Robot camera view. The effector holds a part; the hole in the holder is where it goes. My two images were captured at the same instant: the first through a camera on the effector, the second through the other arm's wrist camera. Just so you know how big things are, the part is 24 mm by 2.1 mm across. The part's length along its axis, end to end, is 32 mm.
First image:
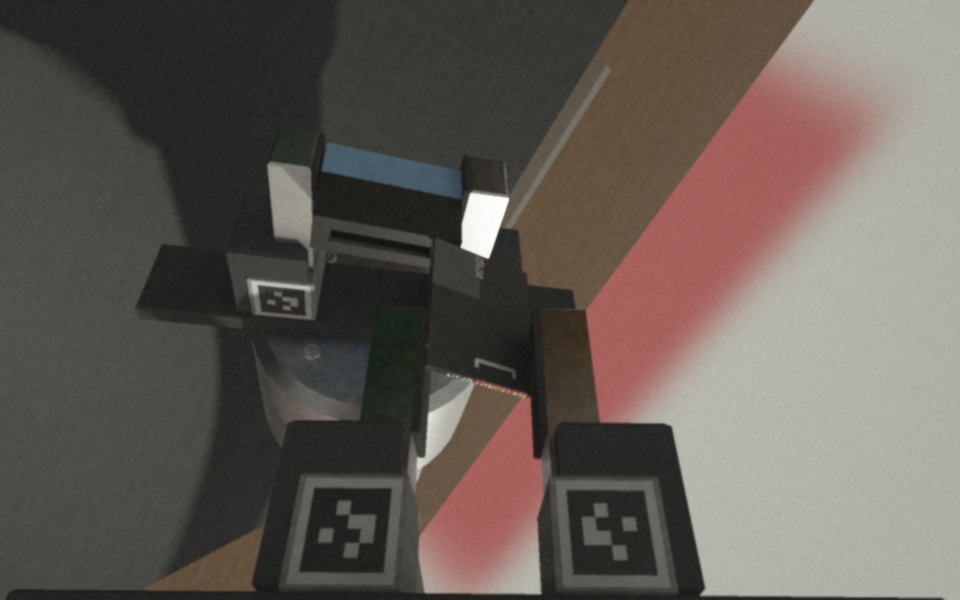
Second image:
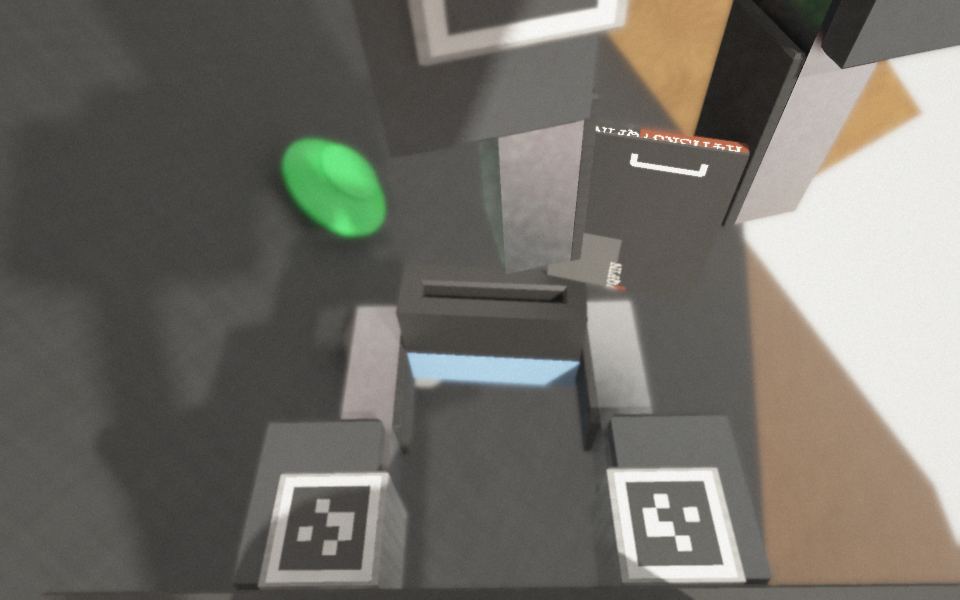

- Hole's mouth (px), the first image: x=386, y=245
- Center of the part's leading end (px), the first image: x=480, y=257
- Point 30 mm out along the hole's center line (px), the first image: x=375, y=362
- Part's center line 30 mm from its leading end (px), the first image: x=479, y=373
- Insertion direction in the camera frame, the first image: [-0.03, -0.80, 0.60]
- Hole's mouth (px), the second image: x=492, y=291
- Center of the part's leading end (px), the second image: x=617, y=284
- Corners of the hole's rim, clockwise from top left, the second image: x=423, y=282, x=563, y=288, x=563, y=300, x=421, y=294
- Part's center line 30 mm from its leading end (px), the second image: x=646, y=146
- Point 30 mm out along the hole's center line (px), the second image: x=489, y=156
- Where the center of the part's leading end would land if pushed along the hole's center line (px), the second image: x=616, y=287
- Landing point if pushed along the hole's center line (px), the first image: x=480, y=255
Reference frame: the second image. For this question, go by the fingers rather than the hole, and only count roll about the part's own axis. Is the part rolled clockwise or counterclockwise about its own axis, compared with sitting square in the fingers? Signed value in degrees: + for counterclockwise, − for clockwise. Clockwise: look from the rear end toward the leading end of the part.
-30
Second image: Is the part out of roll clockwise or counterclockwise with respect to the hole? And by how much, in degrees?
Clockwise, 13 degrees
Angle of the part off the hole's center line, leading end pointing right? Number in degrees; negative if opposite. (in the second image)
+2
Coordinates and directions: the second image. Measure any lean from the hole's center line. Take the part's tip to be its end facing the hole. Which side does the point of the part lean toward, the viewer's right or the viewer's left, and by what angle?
The viewer's right, 2°
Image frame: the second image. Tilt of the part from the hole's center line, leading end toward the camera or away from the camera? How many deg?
Away, 1 degree
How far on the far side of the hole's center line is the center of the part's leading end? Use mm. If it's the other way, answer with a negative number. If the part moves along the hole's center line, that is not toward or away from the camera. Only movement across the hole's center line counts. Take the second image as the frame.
+4.1
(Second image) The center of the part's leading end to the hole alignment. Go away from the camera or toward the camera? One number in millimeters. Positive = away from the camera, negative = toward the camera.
-4.1
